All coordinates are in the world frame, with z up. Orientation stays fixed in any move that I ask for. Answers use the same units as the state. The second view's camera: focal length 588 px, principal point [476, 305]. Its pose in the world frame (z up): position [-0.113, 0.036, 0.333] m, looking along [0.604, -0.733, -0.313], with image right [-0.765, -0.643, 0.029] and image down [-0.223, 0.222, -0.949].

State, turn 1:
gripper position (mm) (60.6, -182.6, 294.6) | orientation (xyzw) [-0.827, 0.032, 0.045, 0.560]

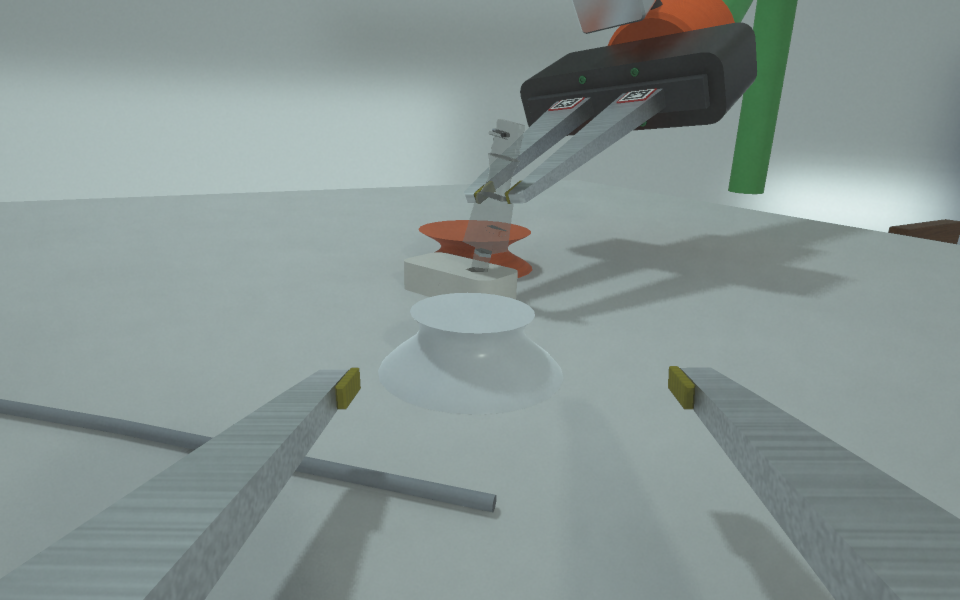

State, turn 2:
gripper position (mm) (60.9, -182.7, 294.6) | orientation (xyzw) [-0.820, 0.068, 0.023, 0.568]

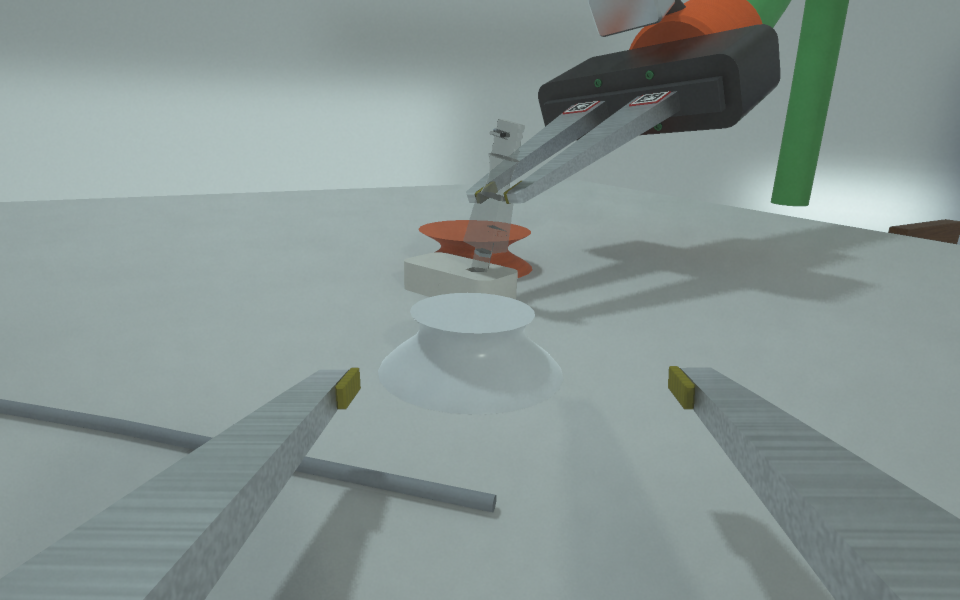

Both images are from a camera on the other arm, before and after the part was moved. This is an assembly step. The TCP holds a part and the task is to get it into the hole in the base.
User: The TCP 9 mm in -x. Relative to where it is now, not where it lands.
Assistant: (-9.0, 0.0, 0.0)
